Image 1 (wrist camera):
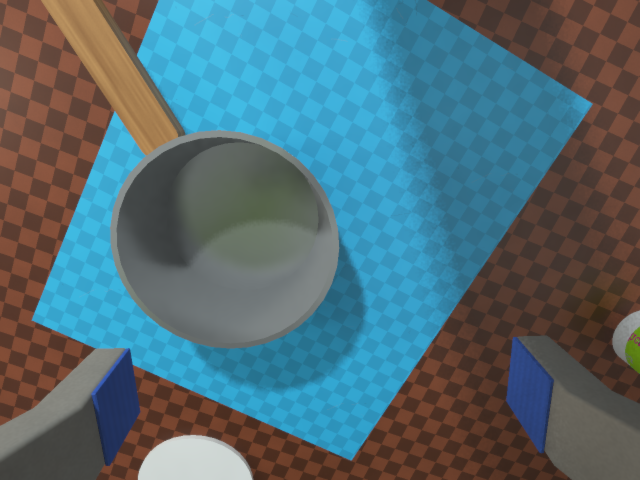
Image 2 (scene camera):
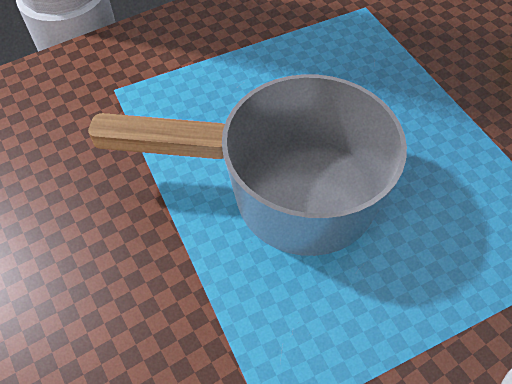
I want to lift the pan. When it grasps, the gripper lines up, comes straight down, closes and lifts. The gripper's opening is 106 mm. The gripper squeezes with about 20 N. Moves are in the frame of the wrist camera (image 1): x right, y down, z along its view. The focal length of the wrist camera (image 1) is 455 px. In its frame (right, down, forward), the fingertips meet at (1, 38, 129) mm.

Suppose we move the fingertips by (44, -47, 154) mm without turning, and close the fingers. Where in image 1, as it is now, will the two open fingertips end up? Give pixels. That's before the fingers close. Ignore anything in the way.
(307, 228) and (477, 223)

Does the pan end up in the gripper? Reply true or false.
true
